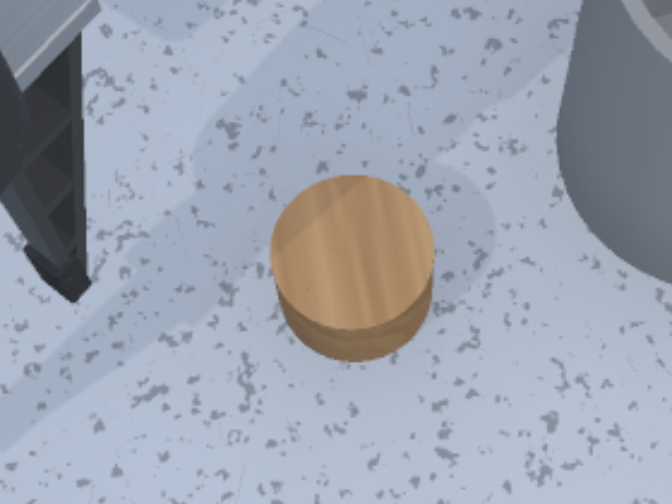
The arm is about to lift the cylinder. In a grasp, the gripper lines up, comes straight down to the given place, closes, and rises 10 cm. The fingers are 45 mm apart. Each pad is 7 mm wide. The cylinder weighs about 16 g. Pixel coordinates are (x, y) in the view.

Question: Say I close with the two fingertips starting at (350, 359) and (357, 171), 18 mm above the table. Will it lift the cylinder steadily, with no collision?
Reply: Yes.
